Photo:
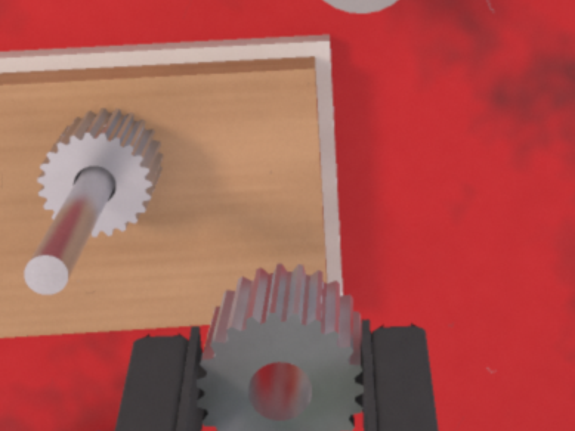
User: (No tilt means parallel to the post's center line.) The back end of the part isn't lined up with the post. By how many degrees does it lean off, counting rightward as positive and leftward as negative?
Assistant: -2°
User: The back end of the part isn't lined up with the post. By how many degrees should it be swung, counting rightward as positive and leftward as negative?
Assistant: +2°
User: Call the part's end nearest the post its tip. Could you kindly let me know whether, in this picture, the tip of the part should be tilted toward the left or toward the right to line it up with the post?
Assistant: The tip should be tilted toward the left.
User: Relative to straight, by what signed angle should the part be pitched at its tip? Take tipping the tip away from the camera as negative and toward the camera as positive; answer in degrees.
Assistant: +3°
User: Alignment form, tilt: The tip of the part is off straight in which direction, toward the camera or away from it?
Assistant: The tip is off straight by 3° away from the camera.
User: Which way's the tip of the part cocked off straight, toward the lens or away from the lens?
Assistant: Away
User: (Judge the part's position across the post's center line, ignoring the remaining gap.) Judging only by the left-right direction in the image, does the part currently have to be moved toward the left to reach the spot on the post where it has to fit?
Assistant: Yes
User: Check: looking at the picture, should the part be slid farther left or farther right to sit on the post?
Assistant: Farther left
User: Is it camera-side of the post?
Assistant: Yes.
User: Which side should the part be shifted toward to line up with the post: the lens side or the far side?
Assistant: the far side
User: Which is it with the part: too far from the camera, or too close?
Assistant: Too close to the camera, 14 mm.
